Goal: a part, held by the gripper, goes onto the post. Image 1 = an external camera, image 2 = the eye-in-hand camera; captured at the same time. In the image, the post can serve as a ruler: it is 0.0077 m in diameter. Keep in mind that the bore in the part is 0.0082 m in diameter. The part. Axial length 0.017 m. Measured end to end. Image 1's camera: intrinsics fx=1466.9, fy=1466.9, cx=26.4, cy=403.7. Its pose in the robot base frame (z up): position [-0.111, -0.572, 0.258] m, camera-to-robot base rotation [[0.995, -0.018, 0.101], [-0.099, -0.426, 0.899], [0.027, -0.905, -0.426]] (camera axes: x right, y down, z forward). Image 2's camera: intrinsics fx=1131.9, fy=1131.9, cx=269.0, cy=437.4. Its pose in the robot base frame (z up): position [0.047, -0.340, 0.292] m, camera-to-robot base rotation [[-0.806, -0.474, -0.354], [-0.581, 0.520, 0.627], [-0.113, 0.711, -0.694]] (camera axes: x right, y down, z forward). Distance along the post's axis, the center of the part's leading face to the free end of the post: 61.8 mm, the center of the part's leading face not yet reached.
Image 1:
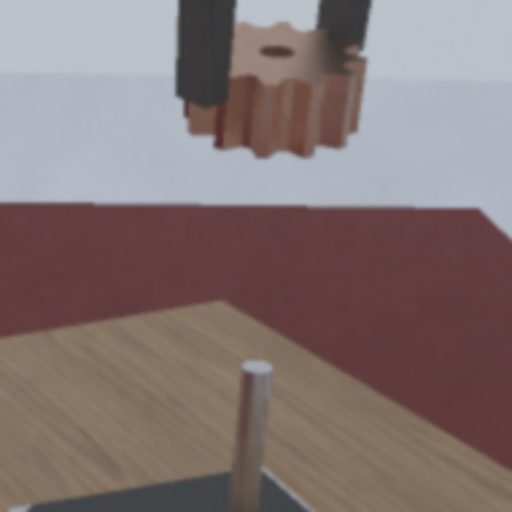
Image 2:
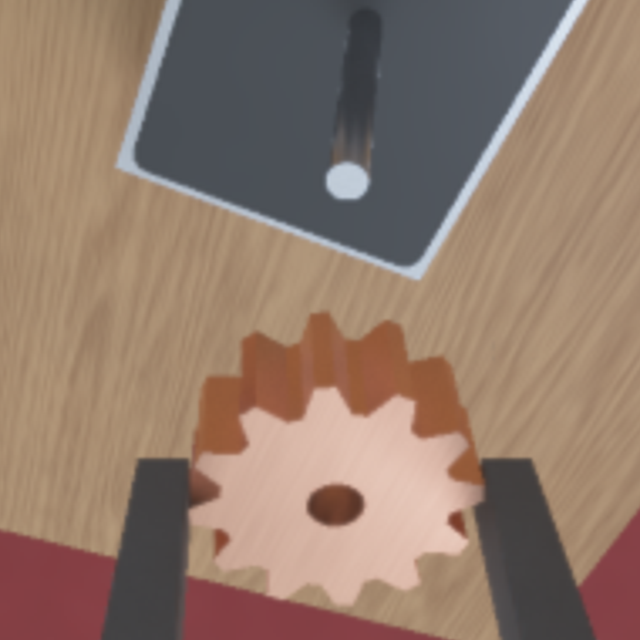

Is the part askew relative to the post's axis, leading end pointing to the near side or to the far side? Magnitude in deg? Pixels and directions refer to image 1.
Far side, 9 degrees
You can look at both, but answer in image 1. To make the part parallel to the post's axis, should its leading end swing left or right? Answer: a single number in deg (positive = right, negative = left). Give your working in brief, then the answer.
Leading end at (269, 123)
10 mm back along its center line: (273, 82)
If it were straight, that would be at (273, 80)
The difference has a component of 0.4 px right
At about 4.38 px/mm, that's 0.4 / 4.38 = 0.1 mm
Its tail end leans asin(0.1 / 10) = 1° that way, so its leading end points left
Final answer: 1
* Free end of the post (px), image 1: (257, 366)
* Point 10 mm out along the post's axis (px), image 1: (261, 329)
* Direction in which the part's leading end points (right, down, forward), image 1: [-0.01, 0.83, 0.56]
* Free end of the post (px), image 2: (347, 181)
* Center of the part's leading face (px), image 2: (329, 425)
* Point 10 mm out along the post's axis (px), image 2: (343, 212)
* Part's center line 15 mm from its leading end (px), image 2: (334, 493)
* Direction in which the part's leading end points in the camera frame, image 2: [-0.01, -0.64, 0.77]
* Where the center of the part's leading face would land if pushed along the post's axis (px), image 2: (354, 193)
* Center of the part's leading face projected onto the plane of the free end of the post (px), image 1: (245, 365)
